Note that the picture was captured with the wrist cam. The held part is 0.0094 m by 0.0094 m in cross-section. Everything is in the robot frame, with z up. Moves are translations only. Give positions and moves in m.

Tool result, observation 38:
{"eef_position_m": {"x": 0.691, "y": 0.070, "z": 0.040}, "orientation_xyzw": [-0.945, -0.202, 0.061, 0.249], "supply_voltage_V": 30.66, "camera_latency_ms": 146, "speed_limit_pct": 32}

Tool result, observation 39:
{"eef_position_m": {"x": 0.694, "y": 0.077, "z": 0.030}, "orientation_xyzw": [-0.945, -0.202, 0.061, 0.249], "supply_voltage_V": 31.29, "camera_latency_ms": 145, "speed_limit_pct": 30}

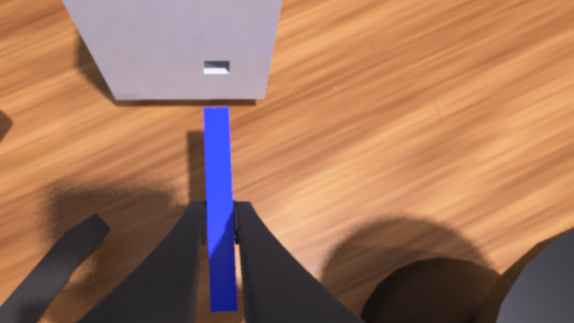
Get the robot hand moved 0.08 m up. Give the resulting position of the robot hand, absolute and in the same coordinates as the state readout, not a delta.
{"x": 0.694, "y": 0.077, "z": 0.110}
